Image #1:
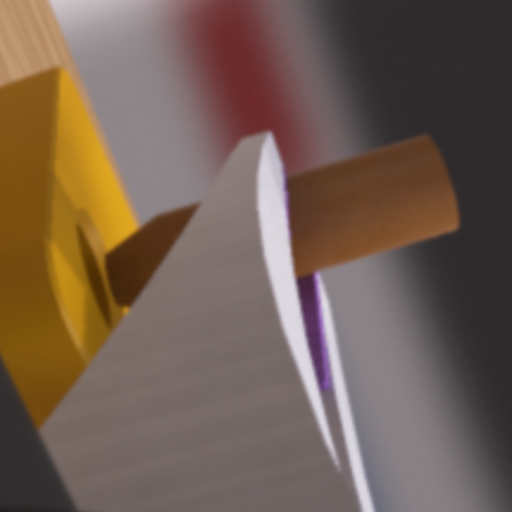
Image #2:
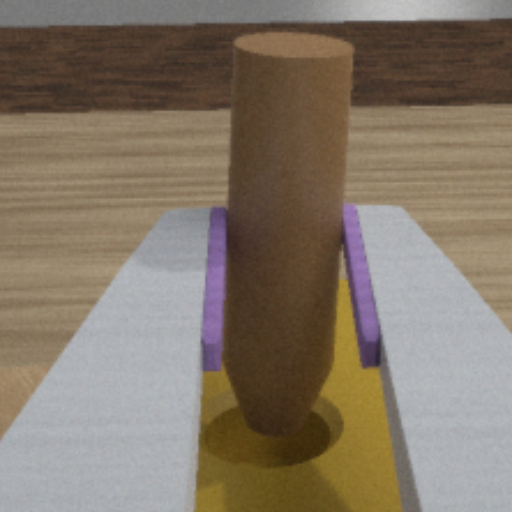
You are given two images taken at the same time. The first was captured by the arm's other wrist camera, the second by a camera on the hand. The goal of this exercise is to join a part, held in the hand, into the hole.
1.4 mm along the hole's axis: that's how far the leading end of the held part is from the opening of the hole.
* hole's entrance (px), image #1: (101, 273)
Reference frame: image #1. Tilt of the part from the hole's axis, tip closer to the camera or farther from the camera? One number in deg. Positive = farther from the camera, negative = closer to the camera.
-0.6
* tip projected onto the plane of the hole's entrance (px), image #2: (274, 428)
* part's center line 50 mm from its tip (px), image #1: (424, 186)
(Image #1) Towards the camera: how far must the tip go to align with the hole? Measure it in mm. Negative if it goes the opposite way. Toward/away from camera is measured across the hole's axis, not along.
-0.9
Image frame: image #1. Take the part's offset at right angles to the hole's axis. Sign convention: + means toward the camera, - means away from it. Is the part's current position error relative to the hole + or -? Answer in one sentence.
The error is +.
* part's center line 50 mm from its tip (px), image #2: (292, 64)
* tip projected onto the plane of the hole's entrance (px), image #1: (103, 283)
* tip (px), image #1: (112, 280)
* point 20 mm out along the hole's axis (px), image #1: (225, 228)
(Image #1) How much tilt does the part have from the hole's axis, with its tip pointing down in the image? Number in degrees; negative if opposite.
-3.4
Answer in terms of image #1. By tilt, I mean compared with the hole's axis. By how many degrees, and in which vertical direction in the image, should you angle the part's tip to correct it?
3.4° down
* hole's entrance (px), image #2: (267, 423)
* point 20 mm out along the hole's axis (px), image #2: (265, 287)
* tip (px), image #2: (274, 419)
